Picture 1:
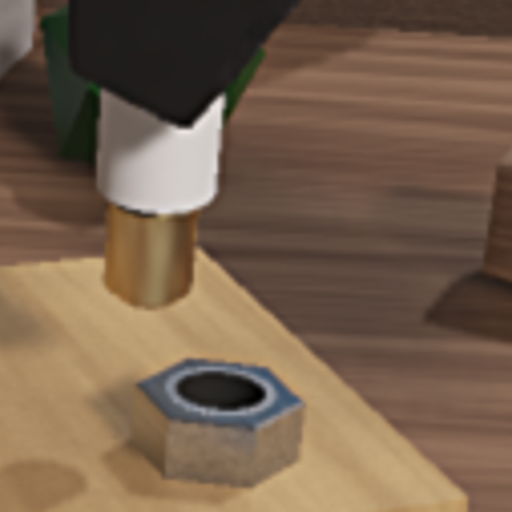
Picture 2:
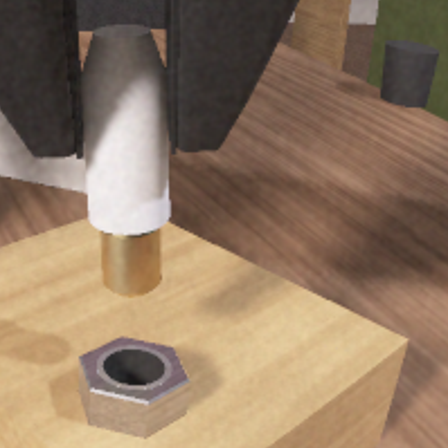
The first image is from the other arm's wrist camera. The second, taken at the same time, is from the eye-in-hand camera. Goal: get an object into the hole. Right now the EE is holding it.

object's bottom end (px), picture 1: (146, 294)
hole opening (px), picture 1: (220, 391)
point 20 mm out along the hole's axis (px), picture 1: (235, 231)
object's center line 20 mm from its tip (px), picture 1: (159, 136)
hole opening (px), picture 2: (134, 366)
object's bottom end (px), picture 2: (132, 286)
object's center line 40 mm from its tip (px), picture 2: (123, 65)
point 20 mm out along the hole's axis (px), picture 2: (140, 265)
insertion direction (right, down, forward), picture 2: [-0.07, 0.89, 0.44]
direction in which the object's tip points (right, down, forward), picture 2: [0.02, 0.88, 0.47]
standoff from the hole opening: 10.5 mm
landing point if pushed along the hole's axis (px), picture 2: (129, 335)
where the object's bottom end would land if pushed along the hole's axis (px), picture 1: (140, 376)
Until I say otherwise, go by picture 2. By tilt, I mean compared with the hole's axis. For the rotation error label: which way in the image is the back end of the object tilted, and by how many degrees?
Left, 5°
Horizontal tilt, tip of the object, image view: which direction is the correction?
Left
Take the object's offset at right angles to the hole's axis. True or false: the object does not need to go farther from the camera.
True
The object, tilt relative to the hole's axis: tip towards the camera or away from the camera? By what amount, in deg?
away, 2°
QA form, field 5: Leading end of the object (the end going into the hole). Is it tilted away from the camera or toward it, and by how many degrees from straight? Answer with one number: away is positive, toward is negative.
2°
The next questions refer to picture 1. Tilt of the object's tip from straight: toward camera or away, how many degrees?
Away, 6°
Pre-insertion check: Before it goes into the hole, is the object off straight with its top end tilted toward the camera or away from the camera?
Its top end is tilted 6° toward the camera.
